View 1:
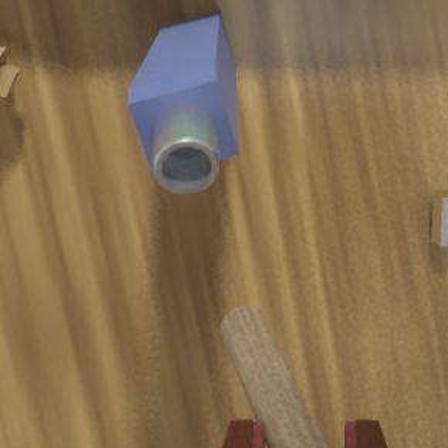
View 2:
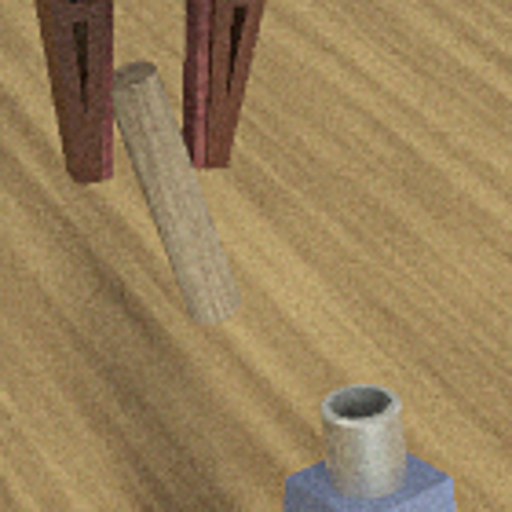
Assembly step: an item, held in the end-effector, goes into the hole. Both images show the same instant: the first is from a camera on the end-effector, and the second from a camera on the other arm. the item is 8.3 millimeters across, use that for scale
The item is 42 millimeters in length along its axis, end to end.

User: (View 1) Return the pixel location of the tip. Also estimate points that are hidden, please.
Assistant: (241, 323)
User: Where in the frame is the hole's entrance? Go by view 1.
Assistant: (186, 168)
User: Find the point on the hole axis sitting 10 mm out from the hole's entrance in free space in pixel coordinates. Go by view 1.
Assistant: (188, 203)
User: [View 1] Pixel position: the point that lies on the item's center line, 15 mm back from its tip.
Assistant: (266, 380)
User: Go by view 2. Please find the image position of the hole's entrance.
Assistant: (359, 402)
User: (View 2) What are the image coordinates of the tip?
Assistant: (216, 309)
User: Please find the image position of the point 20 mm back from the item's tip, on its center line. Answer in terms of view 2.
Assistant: (176, 203)
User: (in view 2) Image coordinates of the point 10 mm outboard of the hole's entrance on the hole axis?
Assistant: (352, 339)
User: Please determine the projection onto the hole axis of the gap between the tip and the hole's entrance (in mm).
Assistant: 4
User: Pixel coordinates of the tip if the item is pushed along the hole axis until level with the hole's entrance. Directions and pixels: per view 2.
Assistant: (219, 330)
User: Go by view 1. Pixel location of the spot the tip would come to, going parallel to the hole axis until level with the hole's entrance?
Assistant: (239, 309)
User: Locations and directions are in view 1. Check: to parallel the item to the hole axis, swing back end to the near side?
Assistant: No
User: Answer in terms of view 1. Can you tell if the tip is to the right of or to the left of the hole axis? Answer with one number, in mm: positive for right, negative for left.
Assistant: 7
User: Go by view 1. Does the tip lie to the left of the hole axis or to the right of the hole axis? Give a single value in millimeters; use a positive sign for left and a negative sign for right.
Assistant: -7
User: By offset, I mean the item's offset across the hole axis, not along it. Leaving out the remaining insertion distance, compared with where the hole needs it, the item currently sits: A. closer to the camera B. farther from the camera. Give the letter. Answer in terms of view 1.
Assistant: B
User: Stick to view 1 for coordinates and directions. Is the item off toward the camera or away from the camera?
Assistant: away from the camera
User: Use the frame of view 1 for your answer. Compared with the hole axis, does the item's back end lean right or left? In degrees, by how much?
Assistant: 12° right
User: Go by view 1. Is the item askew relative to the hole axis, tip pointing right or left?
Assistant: Left
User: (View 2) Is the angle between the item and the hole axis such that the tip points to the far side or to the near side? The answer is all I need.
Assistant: Far side
